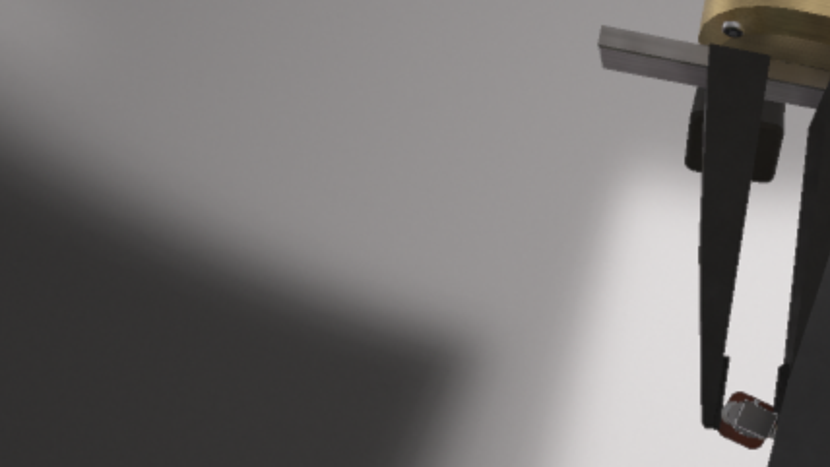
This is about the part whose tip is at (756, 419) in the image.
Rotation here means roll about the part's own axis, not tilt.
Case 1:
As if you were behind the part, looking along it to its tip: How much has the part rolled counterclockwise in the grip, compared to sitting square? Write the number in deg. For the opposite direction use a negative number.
17
